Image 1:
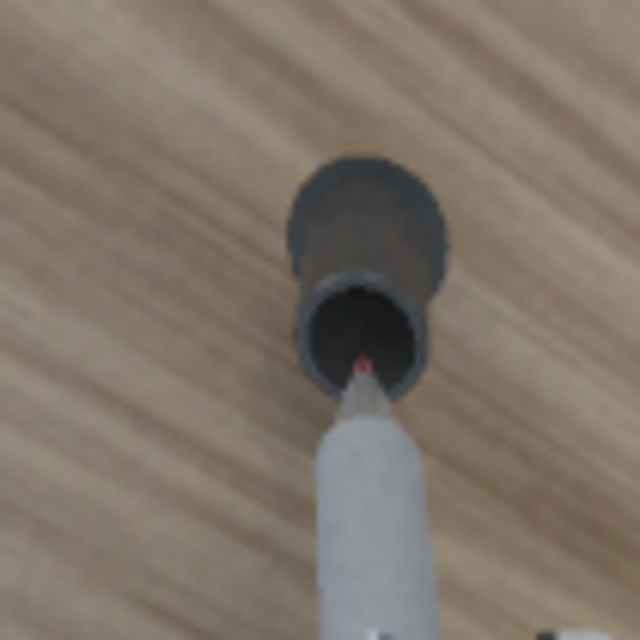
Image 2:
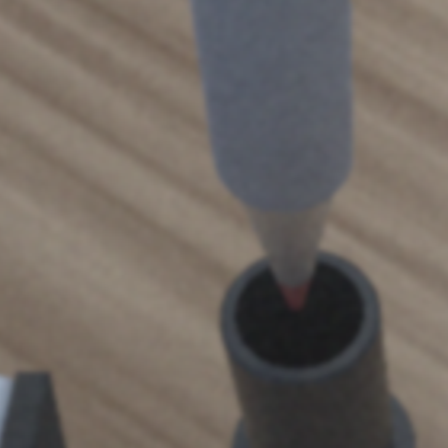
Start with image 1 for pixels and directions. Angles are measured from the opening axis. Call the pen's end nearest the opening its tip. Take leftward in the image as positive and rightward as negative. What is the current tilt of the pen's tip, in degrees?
4°
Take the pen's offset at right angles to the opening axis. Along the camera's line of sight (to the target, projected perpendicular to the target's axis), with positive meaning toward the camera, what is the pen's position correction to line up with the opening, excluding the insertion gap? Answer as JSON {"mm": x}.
{"mm": 0.7}
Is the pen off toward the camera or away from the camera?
away from the camera
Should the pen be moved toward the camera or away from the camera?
toward the camera
